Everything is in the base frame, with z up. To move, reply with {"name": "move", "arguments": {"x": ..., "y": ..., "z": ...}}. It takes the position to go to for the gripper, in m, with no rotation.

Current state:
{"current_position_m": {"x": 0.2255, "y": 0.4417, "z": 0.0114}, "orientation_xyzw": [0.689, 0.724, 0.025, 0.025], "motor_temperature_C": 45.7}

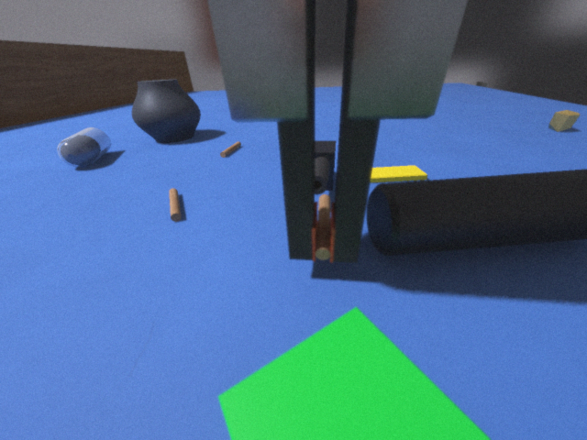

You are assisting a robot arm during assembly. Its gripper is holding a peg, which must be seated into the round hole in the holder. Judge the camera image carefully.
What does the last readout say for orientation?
[0.689, 0.724, 0.025, 0.025]
